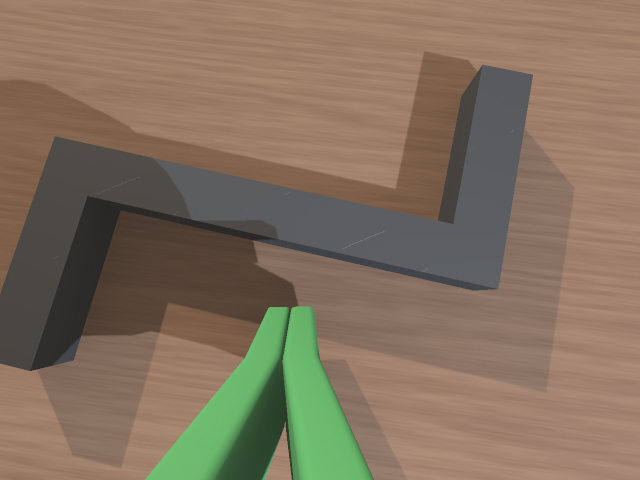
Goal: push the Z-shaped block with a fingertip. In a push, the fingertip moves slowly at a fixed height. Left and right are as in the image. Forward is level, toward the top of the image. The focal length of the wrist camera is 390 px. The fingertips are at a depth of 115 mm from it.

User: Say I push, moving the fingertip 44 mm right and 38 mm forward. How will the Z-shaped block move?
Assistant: It slides, and turns counterclockwise by about 15° (seen from above).
